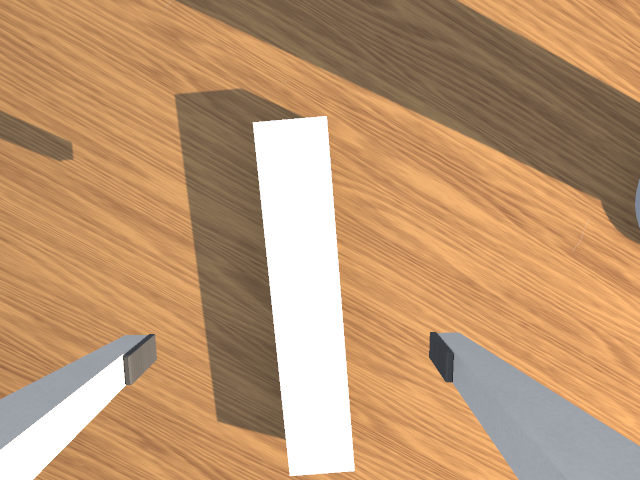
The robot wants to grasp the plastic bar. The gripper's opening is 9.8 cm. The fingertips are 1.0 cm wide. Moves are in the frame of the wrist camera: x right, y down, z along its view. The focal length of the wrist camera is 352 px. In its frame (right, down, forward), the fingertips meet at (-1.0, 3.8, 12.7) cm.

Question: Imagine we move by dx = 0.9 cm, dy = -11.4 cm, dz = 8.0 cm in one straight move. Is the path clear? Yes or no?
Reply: Yes
